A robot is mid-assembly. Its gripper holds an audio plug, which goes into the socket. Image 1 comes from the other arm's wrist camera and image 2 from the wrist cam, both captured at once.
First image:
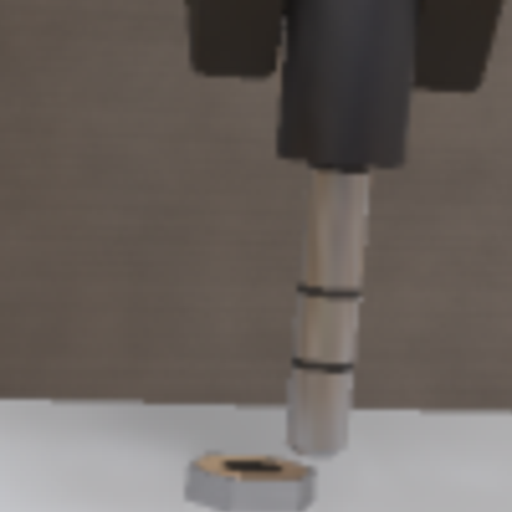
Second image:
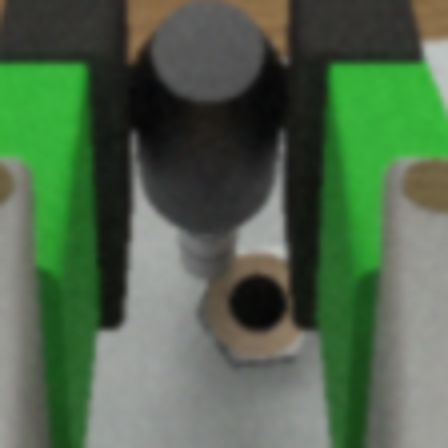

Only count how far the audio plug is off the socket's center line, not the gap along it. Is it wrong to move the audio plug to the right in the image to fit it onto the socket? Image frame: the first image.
Yes
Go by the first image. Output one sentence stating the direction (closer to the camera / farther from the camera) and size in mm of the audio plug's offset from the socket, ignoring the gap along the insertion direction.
The audio plug is 4 mm closer to the camera.
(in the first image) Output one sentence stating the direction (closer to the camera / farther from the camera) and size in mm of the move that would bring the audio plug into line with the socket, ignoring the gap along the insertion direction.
Move it 4 mm farther from the camera.
